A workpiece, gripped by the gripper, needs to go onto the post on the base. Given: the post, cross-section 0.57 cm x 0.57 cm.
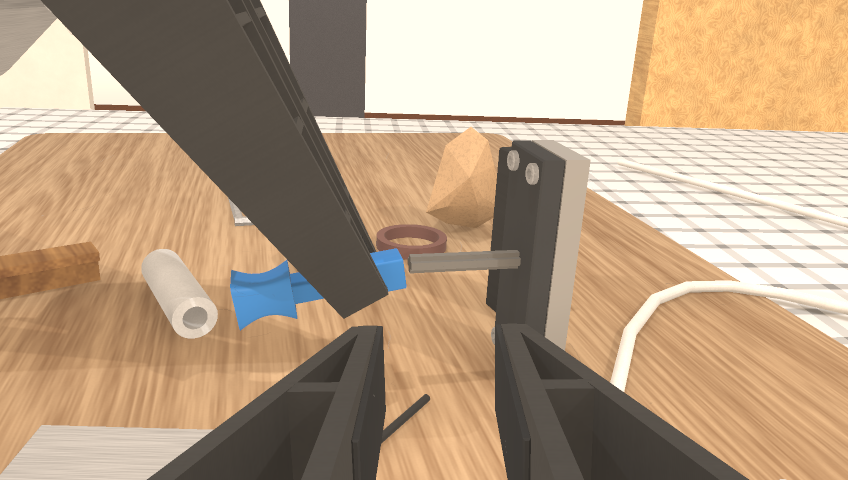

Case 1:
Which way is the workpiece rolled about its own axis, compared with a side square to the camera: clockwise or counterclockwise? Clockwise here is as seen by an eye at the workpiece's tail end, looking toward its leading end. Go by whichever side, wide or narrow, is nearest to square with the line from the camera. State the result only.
clockwise
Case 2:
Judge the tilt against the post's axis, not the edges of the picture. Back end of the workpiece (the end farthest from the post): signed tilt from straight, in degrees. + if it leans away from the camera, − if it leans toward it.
4°
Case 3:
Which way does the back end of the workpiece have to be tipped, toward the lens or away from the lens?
Toward the lens
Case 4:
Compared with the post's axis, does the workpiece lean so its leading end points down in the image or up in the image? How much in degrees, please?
up, 8°
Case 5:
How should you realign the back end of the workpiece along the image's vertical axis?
Tilt it up
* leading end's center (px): (401, 267)
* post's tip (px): (409, 263)
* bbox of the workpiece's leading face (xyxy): [396, 247, 407, 288]
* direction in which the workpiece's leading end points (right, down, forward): [0.97, -0.18, 0.17]
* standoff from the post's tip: 2 mm
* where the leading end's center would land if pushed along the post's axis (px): (408, 267)
